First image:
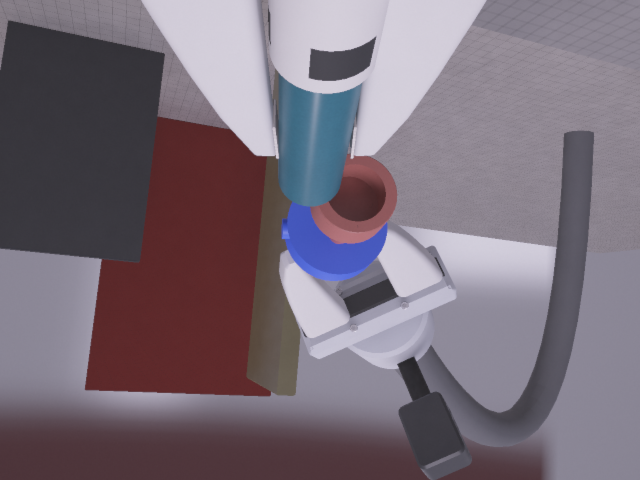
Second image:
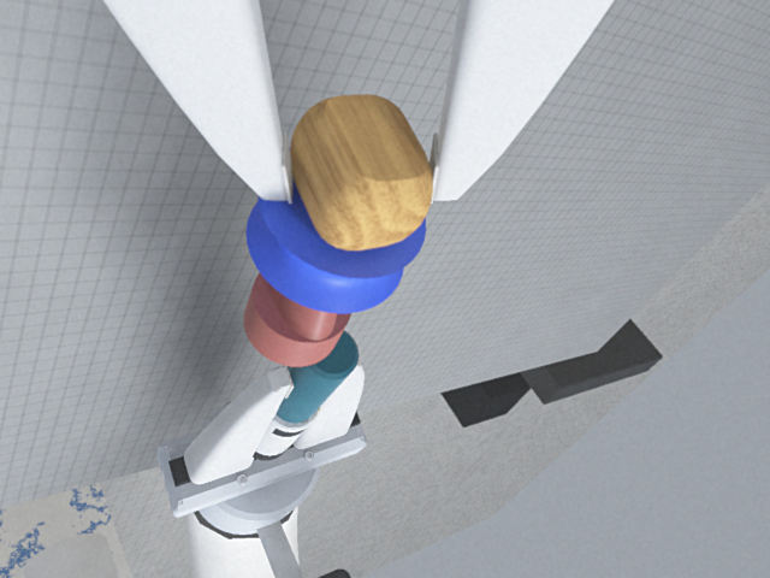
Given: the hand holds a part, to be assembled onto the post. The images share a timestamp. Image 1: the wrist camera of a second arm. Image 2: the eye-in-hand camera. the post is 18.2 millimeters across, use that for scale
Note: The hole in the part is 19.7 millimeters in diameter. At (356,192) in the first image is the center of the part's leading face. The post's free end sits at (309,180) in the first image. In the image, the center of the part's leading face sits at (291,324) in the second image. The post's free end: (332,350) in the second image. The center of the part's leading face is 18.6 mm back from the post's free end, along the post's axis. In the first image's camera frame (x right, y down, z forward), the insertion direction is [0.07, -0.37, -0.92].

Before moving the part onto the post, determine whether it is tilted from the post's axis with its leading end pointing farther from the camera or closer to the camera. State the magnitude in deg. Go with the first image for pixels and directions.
closer, 7 deg

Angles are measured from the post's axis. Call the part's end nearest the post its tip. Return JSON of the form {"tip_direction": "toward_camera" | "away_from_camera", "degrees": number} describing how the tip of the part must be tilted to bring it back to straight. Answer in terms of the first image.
{"tip_direction": "away_from_camera", "degrees": 7}

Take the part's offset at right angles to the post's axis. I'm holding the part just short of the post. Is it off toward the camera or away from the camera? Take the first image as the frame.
It's off away from the camera.

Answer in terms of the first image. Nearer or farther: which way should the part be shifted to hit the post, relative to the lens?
Nearer

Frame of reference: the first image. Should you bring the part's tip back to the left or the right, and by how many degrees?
The left, 5°

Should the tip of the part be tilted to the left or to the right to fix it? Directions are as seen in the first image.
The tip should be tilted to the left.
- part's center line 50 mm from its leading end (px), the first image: (333,231)
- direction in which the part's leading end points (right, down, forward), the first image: [0.13, -0.24, -0.96]
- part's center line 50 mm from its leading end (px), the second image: (341,214)
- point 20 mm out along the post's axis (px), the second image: (351,327)
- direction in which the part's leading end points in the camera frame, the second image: [-0.33, 0.54, 0.77]
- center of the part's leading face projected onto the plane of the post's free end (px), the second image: (278,346)
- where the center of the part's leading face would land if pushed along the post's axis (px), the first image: (364,164)
